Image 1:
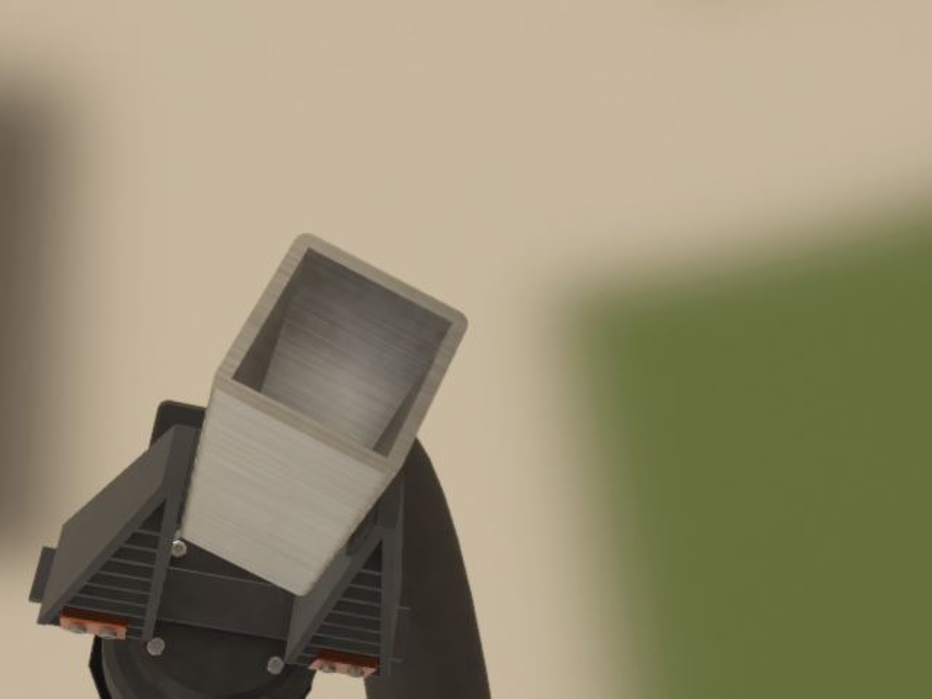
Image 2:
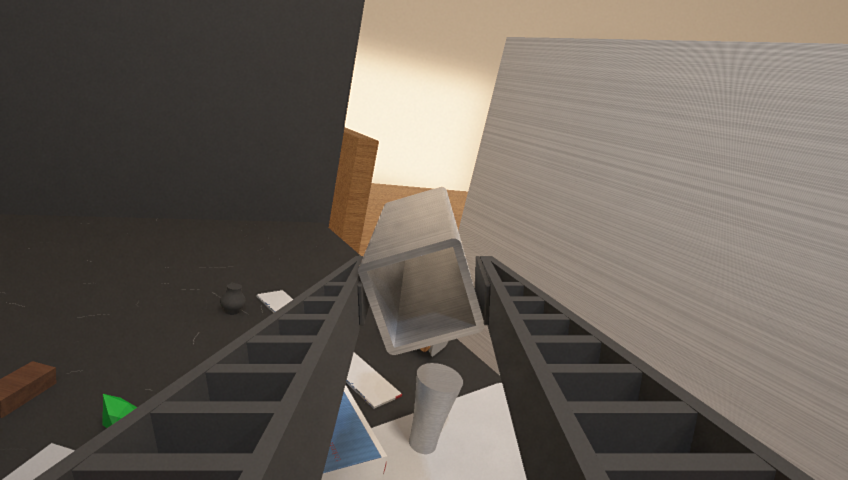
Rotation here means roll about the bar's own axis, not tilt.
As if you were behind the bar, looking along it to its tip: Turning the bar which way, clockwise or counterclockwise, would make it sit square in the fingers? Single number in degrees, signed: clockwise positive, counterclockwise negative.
16.7
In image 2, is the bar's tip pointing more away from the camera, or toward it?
away
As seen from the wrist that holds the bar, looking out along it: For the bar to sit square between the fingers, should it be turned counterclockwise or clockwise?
clockwise
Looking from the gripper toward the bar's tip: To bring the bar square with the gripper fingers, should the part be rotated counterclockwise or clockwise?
clockwise
